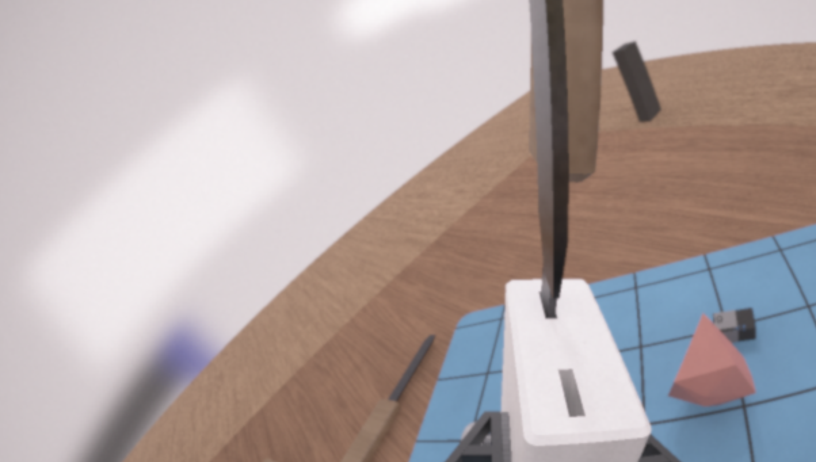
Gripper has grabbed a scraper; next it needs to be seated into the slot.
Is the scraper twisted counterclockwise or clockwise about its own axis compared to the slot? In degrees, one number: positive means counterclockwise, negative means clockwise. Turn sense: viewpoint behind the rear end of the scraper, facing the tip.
1
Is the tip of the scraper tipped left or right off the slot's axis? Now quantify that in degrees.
4° right
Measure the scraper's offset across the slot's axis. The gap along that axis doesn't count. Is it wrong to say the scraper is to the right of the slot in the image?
Yes
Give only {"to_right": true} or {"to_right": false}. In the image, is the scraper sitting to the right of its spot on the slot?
{"to_right": false}
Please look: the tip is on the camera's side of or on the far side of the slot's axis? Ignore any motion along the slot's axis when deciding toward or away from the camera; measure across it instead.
Camera's side
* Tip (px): [551, 284]
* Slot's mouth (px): [571, 391]
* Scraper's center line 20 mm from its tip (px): [550, 125]
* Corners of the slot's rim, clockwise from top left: [557, 369], [572, 368], [585, 416], [569, 417]
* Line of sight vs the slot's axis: 47°
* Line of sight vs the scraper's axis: 60°
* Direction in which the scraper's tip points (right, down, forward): [0.07, 0.88, 0.48]
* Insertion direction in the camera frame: [0.00, 0.88, 0.48]
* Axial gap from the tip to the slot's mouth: 20.7 mm
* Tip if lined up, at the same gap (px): [589, 278]
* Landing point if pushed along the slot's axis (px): [538, 399]
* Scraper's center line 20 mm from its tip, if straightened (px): [562, 125]
